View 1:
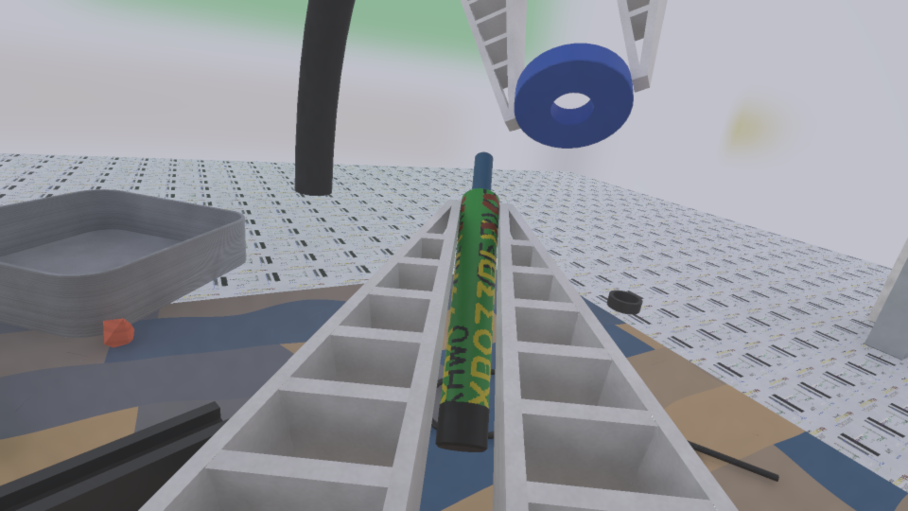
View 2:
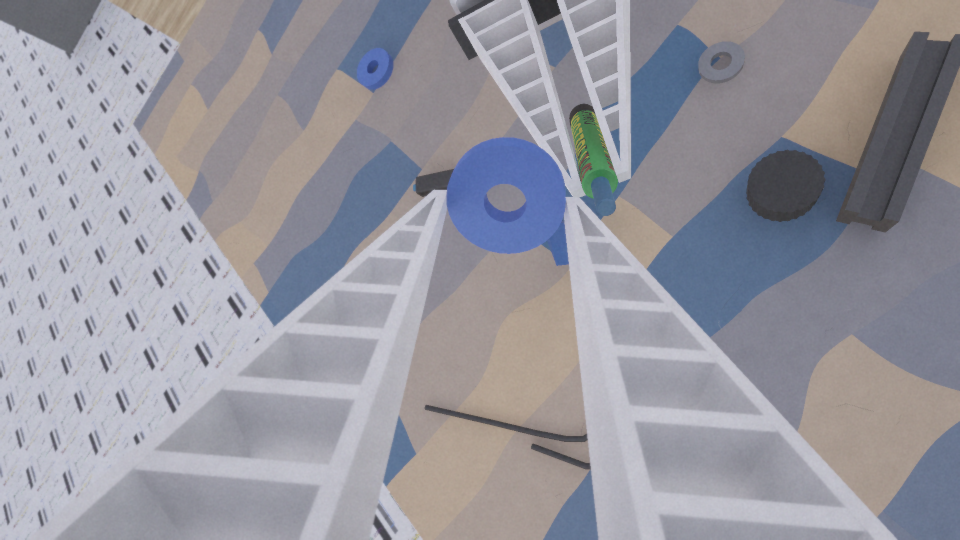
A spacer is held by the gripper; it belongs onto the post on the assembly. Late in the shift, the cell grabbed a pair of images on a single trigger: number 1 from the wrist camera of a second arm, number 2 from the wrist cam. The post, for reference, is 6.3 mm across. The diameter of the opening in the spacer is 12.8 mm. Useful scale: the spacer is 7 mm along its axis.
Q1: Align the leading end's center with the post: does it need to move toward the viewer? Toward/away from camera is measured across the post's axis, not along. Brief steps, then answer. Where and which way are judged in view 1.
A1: View 1: leading end at [571, 109], post at [484, 157]
View 2: leading end at [507, 193], post at [606, 208]
Let g be the gap along the axis, d the offset away from view 1's camera, and s the offset to the right in view 1
s ≈ 28.0 mm
In view 1 it looks 16.2 mm out along the axis: 0.74 g - 0.66 d + 0.08 s = 16.2
In view 2 it looks -12.7 mm out along the axis: 0.49 g + 0.87 d - 0.03 s = -12.7
Solving: g = 4.5 mm, d = -16.1 mm
Final answer: no

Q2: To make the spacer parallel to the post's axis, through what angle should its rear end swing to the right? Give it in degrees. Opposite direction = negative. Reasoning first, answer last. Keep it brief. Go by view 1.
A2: Leading end at [571, 109]
10 mm back along its center line: [571, 86]
If it were straight, that would be at [570, 87]
The difference has a component of 1.2 px to the right
At about 3.21 px/mm, that's 1.2 / 3.21 = 0.4 mm
Its rear end leans asin(0.4 / 10) = 2° that way, so its leading end points to the left
Final answer: -2

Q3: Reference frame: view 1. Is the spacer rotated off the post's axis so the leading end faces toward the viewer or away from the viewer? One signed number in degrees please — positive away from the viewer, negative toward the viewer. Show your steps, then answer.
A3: Leading end at [571, 109]
10 mm back along its center line: [571, 86]
If it were straight, that would be at [570, 87]
The difference has a component of 0.4 px toward the viewer
At about 2.58 px/mm, that's 0.4 / 2.58 = 0.2 mm
Its rear end leans asin(0.2 / 10) = 1° that way, so its leading end points away from the viewer
Final answer: 1

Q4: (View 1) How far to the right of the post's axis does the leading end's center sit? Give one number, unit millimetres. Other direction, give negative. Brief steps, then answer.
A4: Leading end at [571, 109], post at [484, 157]
Gap along the axis ≈ 4.4 mm
Pushed straight on, it lands at [572, 119]
Its miss has a component of 87.2 px to the right
Scale that way ≈ 3.11 px/mm
Offset = 87.2 / 3.11 = 28.0 mm
Final answer: 28.0
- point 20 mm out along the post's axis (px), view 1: [487, 115]
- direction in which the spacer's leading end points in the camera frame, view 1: [-0.13, 0.87, -0.47]
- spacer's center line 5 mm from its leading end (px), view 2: [505, 200]
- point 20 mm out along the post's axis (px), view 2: [614, 241]
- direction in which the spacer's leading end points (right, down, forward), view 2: [0.13, -0.57, 0.81]
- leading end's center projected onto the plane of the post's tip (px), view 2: [507, 186]
